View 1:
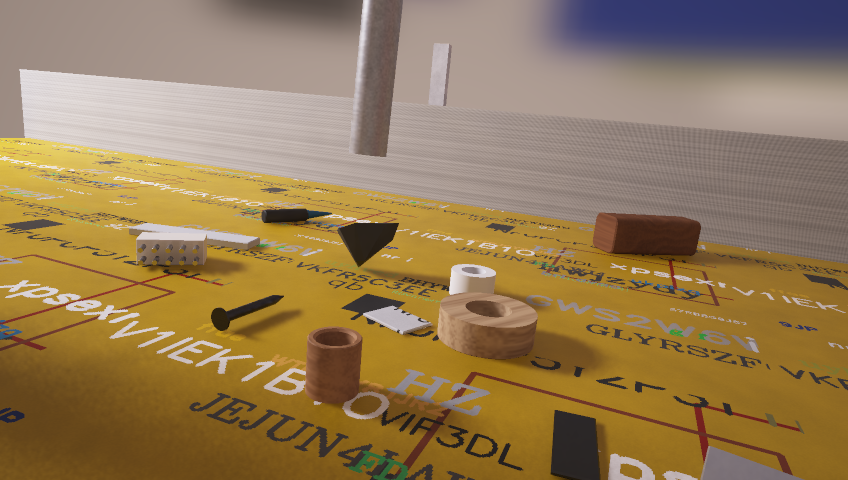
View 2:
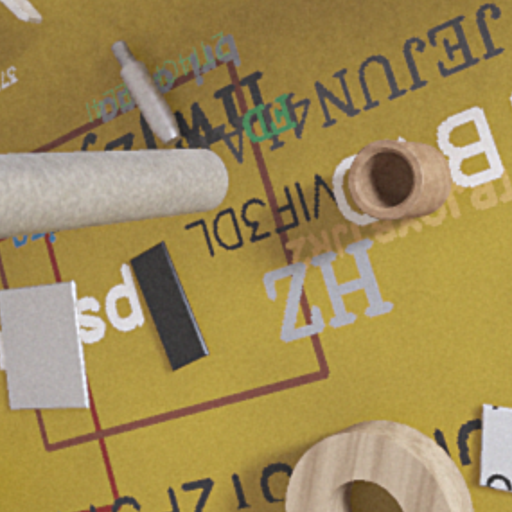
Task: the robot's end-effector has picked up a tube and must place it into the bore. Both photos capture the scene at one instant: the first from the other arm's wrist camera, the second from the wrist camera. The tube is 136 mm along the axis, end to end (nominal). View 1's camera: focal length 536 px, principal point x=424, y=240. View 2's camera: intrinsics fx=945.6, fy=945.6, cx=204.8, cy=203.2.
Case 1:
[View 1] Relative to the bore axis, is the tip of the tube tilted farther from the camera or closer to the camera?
Closer
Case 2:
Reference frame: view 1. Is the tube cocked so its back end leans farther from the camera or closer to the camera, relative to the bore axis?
Farther
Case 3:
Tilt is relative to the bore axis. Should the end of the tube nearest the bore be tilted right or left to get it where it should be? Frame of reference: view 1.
right
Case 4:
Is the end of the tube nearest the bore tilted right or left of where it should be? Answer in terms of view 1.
left
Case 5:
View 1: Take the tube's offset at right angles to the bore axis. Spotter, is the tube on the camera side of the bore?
Yes
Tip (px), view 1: x=367, y=154
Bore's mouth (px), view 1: x=335, y=336
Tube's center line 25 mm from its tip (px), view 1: x=374, y=81
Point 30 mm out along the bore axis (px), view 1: x=339, y=264
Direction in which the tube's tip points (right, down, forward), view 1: [-0.12, 0.97, 0.19]
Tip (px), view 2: x=200, y=180
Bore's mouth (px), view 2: x=384, y=179
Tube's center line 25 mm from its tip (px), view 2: x=128, y=186
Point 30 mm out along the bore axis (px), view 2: x=337, y=179
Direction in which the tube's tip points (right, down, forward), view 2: [0.54, -0.06, 0.84]
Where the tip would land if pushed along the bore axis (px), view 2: x=346, y=181
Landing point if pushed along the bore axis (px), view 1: x=354, y=346
